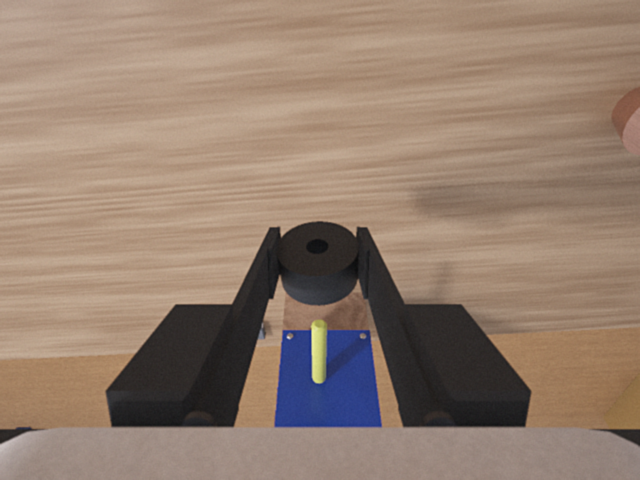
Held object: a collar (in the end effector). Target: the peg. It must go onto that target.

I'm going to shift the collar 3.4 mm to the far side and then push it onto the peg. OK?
No. Tilt the collar's back end 3° right, pivoting on its leading end. Then make that move, and guide it straight on.
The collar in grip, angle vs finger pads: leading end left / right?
right
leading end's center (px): (319, 276)
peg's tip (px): (319, 323)
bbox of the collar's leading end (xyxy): [281, 250, 357, 306]
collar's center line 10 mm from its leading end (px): (318, 260)
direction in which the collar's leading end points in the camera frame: [0.05, 0.77, 0.63]
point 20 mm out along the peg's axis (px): (319, 299)
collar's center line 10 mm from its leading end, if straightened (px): (319, 260)
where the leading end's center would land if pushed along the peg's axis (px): (319, 329)
